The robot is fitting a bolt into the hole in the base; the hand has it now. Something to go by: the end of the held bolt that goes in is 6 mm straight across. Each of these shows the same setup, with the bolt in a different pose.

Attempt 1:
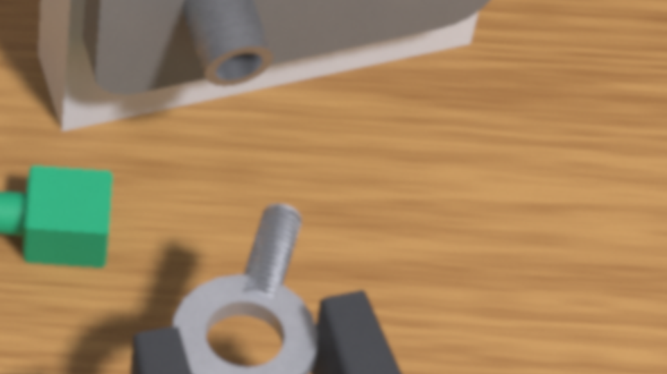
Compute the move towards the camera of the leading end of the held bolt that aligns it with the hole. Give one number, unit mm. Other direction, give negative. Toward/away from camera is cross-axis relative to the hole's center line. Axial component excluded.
1
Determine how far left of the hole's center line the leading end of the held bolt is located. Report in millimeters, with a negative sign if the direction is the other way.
1
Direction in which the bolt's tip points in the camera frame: [0.29, -0.79, 0.54]

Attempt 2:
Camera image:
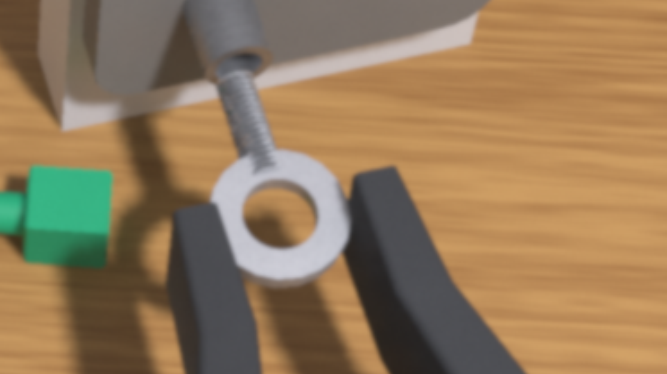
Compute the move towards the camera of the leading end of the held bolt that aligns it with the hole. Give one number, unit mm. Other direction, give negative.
-1
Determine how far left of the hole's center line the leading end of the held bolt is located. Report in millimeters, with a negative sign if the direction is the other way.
1
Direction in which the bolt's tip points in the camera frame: [-0.25, -0.90, 0.35]

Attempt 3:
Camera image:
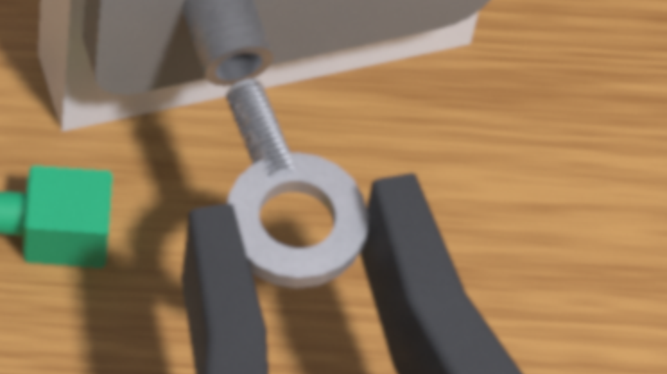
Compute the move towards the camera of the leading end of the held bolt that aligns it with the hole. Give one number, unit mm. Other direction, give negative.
1
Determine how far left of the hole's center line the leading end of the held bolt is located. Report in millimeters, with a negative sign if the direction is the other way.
1
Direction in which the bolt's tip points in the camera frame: [-0.29, -0.86, 0.42]

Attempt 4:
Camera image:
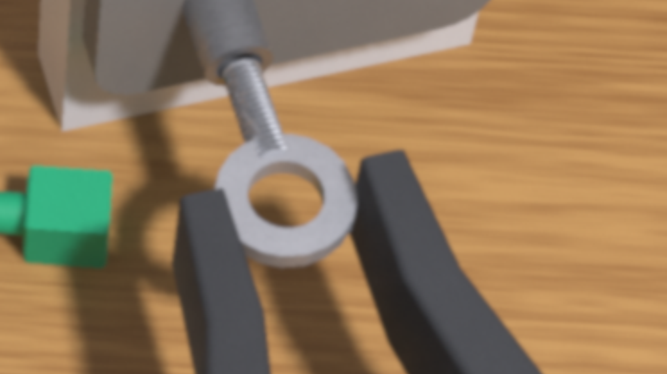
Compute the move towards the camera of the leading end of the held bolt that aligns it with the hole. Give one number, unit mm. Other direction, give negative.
0
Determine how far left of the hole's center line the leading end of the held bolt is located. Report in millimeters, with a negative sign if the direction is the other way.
0
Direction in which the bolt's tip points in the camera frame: [-0.24, -0.86, 0.45]

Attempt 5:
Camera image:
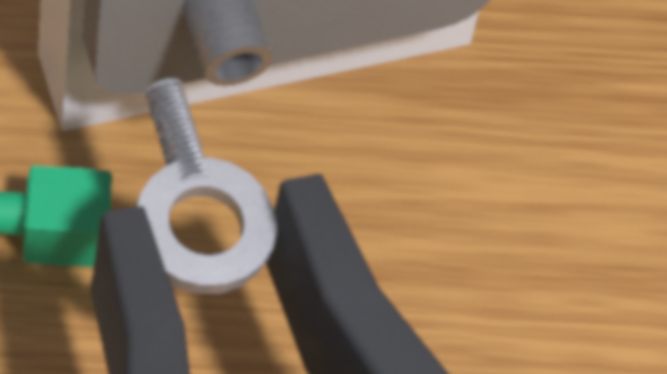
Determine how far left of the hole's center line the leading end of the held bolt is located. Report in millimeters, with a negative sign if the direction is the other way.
12
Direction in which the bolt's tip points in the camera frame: [-0.23, -0.90, 0.37]

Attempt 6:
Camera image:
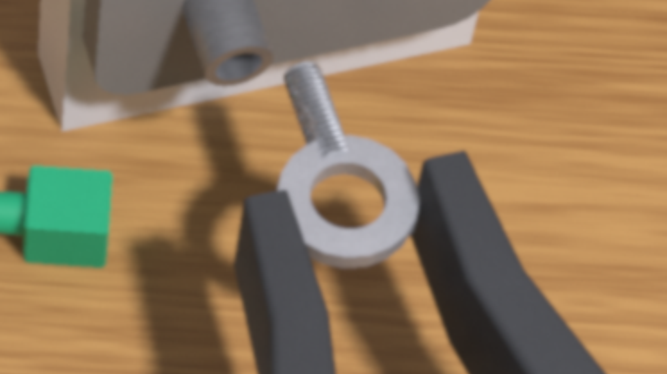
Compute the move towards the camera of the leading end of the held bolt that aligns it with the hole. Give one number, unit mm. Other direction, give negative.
5
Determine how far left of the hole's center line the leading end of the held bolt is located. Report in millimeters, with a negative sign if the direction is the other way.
-8
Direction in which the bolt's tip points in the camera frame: [-0.24, -0.86, 0.45]

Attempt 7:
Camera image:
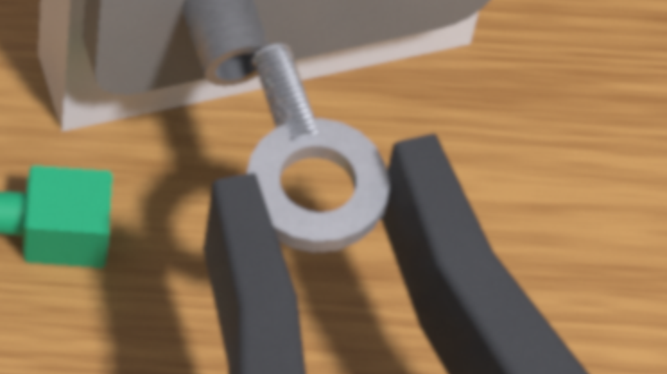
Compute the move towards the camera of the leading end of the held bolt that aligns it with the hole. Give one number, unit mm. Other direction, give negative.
0
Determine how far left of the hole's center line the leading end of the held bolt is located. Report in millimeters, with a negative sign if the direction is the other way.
-5
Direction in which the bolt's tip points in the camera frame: [-0.24, -0.86, 0.45]

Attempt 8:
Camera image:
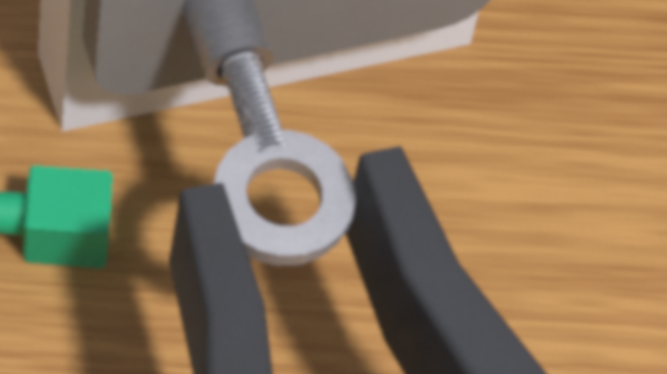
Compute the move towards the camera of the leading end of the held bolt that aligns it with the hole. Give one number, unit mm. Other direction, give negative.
-2
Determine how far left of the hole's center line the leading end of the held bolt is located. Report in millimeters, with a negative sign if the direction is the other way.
0
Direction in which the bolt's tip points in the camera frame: [-0.23, -0.88, 0.40]
